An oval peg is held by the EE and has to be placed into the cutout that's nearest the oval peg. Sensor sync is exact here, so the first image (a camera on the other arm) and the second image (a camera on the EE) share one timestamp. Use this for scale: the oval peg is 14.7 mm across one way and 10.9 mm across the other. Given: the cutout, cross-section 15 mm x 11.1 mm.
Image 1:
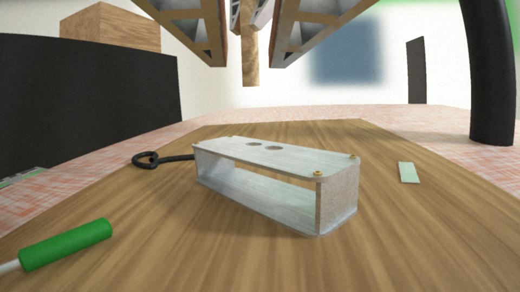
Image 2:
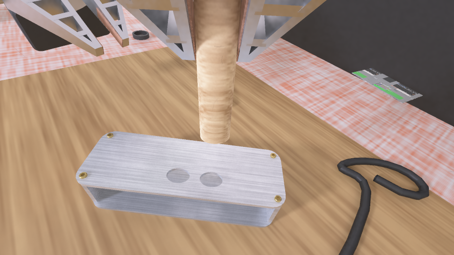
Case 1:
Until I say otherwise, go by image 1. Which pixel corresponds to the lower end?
[251, 86]

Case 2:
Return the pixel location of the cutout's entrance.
[253, 144]

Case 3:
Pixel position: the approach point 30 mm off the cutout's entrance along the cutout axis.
[250, 103]

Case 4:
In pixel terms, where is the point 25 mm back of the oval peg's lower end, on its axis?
[249, 52]

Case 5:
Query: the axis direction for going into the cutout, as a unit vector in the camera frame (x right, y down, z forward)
[0.06, 0.97, 0.22]

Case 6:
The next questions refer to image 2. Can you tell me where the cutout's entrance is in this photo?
[211, 179]

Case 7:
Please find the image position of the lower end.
[214, 135]

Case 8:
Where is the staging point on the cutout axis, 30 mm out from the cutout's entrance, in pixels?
[213, 149]

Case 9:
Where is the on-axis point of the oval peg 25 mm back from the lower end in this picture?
[215, 94]

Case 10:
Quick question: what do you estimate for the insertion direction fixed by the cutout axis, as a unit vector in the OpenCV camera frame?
[-0.10, 0.72, 0.69]

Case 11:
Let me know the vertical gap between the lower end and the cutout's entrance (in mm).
42.5

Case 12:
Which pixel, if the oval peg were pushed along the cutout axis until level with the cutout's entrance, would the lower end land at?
[211, 181]

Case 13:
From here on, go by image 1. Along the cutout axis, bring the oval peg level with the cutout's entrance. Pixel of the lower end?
[255, 143]

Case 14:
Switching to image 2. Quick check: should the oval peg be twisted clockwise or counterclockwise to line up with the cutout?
clockwise

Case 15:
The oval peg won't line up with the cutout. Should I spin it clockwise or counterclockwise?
Spin it 5.9° clockwise.

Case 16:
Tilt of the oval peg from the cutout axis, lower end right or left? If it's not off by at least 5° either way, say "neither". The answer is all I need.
neither

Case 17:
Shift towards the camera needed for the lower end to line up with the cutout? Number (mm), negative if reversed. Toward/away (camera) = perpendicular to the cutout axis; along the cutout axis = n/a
-1.4

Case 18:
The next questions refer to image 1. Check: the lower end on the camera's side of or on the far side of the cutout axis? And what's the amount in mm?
0.8 mm to the far side
